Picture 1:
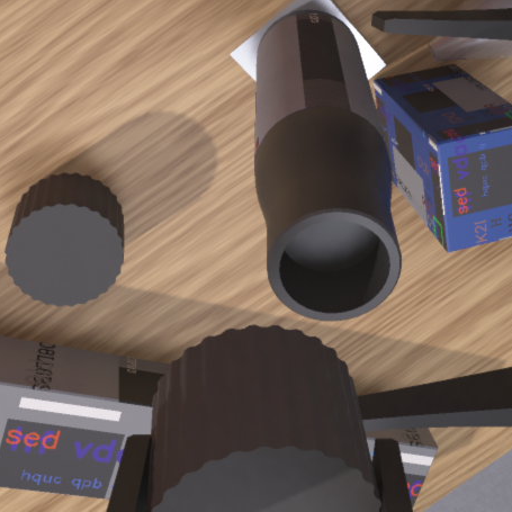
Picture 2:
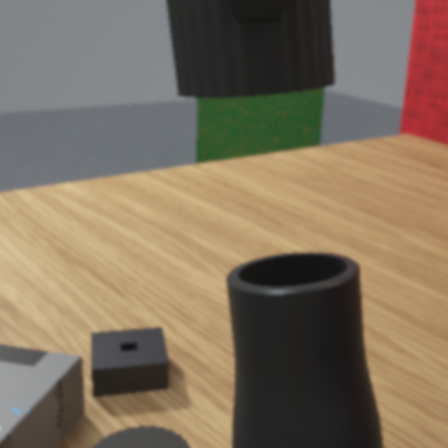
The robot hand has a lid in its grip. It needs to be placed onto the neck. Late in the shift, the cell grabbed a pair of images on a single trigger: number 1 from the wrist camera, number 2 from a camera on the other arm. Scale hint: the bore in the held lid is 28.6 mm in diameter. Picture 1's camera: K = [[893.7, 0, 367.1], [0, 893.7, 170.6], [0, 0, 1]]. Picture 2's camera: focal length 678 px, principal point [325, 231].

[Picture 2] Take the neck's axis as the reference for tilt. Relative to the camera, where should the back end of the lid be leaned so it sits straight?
Away from the camera
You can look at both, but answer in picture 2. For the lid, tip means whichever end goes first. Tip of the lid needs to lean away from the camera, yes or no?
No
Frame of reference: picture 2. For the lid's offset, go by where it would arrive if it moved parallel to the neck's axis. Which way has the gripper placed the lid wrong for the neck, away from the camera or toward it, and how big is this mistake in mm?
Away from the camera, 15.7 mm.
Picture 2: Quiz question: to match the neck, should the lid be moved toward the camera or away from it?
Toward it
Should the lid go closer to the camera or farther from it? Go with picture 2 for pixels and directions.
Closer
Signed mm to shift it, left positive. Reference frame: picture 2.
-4.1 mm
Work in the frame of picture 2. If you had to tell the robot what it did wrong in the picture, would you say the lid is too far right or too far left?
I'd say it's too far left.
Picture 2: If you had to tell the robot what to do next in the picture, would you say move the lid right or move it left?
I'd say move it right.
